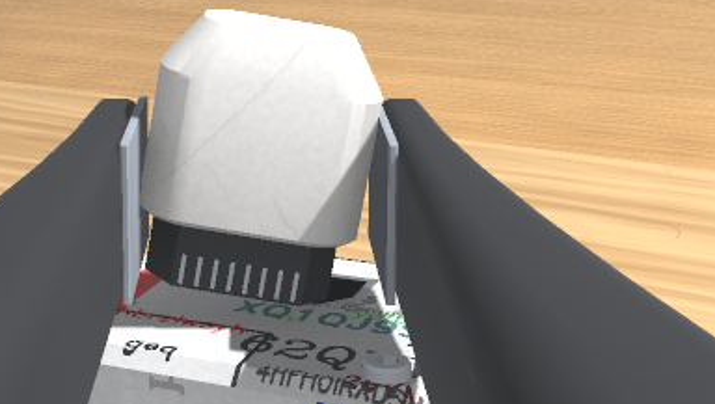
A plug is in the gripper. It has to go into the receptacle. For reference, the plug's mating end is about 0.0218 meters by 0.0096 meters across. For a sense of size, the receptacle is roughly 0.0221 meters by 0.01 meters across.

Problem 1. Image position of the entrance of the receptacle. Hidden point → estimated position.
[271, 283]
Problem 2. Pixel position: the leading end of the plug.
[236, 281]
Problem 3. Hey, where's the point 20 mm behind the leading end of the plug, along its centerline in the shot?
[264, 119]
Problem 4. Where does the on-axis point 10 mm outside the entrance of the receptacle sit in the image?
[271, 206]
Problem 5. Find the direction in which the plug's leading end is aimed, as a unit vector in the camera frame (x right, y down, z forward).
[-0.17, 0.97, 0.15]
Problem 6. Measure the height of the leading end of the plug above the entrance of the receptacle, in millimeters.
4
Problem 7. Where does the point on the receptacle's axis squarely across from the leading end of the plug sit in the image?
[271, 255]
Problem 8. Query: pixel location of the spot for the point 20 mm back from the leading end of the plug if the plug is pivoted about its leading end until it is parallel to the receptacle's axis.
[235, 116]
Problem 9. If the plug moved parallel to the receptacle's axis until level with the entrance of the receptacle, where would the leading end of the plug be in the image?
[236, 311]
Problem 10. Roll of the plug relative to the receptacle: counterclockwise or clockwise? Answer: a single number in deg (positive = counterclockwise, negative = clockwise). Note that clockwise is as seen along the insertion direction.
22
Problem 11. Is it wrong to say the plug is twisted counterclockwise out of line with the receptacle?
No
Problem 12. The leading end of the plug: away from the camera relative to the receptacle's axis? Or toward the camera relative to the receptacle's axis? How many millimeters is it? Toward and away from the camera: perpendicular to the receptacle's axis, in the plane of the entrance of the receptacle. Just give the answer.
10 mm toward
